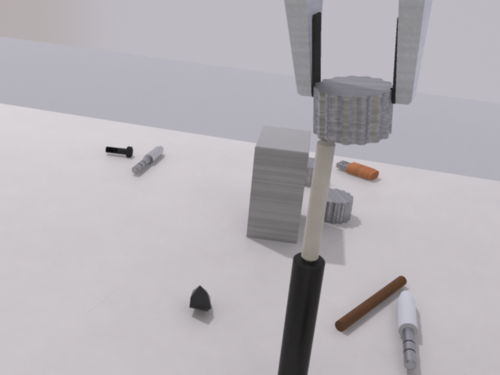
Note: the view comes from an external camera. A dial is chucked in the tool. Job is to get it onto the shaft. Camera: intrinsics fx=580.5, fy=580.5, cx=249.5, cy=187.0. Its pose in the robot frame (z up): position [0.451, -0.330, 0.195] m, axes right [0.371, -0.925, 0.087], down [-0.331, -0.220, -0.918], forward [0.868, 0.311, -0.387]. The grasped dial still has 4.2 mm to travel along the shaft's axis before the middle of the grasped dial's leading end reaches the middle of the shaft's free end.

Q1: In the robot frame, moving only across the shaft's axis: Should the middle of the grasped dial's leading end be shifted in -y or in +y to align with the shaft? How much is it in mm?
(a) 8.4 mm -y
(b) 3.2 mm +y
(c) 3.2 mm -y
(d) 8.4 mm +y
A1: d

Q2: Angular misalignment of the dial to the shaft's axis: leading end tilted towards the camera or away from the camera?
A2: Away

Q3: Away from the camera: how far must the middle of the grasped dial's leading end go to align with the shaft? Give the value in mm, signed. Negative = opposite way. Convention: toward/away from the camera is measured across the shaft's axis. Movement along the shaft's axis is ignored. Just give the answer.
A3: -2.3

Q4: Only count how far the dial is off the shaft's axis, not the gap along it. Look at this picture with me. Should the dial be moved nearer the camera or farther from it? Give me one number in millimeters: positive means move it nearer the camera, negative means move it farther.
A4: +2.3 mm

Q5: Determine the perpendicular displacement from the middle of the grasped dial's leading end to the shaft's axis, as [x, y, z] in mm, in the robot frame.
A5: [-4.0, 8.4, 0.0]

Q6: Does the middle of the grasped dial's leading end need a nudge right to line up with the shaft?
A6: No

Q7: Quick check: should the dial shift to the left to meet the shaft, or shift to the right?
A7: It should shift to the left.

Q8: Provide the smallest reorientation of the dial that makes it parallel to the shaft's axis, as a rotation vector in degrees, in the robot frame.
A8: [6, 5, 0]

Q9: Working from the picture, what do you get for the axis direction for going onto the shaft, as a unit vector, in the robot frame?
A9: [0.00, 0.00, -1.00]

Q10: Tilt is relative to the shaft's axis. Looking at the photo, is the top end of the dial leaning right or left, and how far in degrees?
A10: Left, 7°

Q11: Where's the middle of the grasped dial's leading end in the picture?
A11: [351, 131]

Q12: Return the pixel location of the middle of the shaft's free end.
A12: [326, 140]

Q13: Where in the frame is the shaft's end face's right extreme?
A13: [332, 140]

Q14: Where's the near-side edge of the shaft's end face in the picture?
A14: [326, 141]

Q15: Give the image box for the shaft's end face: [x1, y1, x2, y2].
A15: [321, 138, 332, 142]

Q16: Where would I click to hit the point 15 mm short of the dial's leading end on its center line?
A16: [353, 93]

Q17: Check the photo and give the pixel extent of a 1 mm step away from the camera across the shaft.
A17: 0.8

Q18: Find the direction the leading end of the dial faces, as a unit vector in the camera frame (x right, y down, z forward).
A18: [0.04, 0.90, 0.43]

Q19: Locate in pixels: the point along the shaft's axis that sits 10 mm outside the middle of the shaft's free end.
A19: [330, 115]

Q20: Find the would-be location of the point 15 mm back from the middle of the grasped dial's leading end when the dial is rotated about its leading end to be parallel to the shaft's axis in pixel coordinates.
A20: [358, 93]

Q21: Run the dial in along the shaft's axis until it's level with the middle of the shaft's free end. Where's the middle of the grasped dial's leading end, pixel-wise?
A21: [350, 141]
